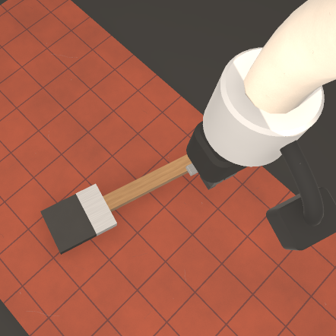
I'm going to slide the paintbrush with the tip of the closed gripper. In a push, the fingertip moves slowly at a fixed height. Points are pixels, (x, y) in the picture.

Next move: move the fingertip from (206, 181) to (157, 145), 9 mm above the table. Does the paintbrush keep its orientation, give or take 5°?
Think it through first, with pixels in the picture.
In the picture, it goes mostly left.
The center of mass is at (109, 202).
The push's line passes above the center of mass.
Pushing left, above the center of mass, turns it counterclockwise.
Answer: No.
